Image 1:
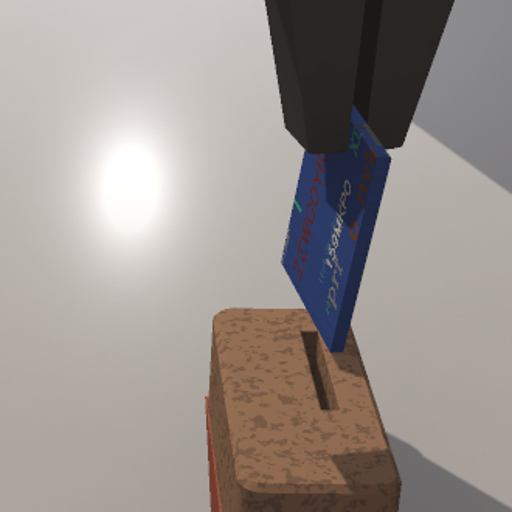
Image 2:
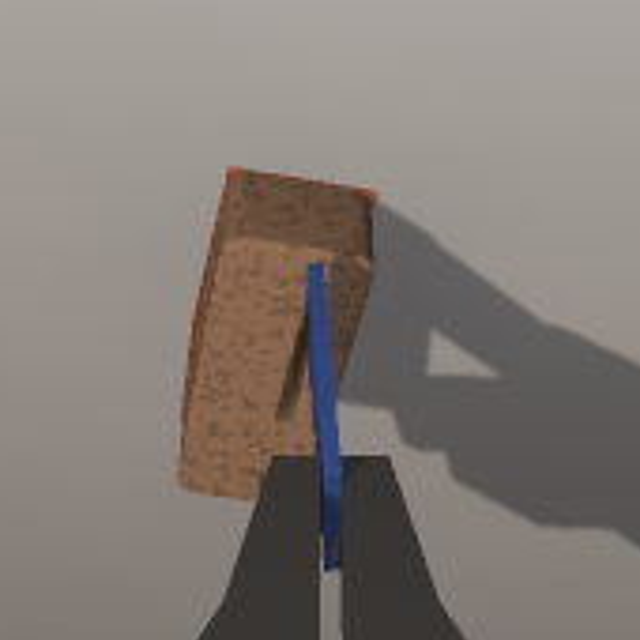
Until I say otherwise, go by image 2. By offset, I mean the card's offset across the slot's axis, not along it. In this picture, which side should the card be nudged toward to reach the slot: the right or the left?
It should be nudged toward the left.
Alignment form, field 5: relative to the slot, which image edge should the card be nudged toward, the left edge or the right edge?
Left edge
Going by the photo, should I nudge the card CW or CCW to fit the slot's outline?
Nudge it 12° CW.
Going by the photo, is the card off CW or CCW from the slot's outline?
It's off 12° CCW.
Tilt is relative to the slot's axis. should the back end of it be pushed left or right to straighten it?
left
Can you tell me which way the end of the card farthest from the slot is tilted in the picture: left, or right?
Right
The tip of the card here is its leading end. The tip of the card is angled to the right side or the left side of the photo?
It is angled to the left side.
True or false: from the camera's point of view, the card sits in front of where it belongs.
True
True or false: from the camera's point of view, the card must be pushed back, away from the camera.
True
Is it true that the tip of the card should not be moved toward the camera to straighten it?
Yes
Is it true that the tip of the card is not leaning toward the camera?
No
